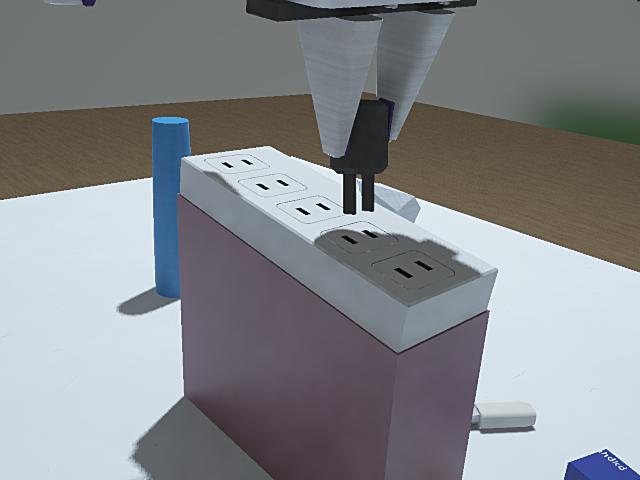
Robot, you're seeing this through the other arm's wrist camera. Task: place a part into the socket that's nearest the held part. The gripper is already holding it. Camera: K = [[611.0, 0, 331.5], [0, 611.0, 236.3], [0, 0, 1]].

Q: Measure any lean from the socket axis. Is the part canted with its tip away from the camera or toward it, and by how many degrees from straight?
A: Tip toward the camera, 16°

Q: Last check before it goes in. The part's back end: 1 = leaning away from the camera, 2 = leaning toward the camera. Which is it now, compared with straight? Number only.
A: 1

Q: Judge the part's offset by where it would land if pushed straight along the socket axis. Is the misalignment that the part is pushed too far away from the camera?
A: Yes

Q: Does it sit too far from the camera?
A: Yes.

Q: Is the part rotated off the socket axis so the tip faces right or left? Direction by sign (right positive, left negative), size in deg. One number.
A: 10

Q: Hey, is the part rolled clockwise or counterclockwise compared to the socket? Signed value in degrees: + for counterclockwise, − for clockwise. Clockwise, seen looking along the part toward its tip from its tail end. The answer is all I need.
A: 6

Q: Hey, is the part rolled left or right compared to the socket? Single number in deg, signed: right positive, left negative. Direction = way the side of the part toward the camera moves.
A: 6
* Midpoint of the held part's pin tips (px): (359, 212)
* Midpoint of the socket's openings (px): (359, 236)
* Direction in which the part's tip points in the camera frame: [0.01, 0.99, 0.16]
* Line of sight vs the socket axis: 64 deg
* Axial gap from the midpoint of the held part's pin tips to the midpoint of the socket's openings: 10.6 mm
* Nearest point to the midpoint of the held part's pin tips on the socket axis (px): (363, 215)
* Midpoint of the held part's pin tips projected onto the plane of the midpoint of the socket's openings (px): (355, 234)
